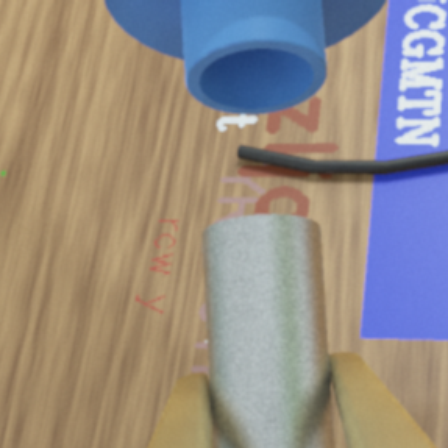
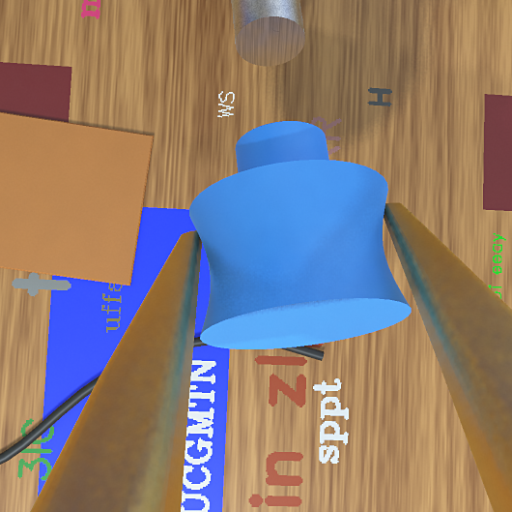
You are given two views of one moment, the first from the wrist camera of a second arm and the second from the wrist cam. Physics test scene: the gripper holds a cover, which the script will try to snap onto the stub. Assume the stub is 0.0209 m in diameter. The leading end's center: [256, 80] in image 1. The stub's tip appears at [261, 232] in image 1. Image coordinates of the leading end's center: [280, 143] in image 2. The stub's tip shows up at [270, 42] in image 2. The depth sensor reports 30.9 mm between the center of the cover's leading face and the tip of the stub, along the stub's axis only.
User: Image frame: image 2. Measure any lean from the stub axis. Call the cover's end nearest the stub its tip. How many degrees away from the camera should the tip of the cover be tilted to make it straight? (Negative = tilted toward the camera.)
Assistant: 6°
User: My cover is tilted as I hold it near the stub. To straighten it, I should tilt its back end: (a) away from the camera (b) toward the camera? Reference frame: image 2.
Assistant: b
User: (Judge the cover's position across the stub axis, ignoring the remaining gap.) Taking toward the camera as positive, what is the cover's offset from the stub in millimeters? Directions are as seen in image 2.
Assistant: -7.3 mm
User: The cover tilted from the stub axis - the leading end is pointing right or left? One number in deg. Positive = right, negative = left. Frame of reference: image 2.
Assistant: -1
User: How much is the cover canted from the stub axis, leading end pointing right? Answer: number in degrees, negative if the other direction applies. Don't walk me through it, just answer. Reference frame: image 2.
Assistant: -1
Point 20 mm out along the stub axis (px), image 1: [255, 122]
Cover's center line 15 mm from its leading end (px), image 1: [251, 7]
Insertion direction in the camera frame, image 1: [0.06, 0.99, -0.11]
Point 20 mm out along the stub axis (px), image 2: [277, 97]
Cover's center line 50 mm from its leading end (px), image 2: [303, 311]
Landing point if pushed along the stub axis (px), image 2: [270, 59]
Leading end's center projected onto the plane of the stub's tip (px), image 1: [266, 243]
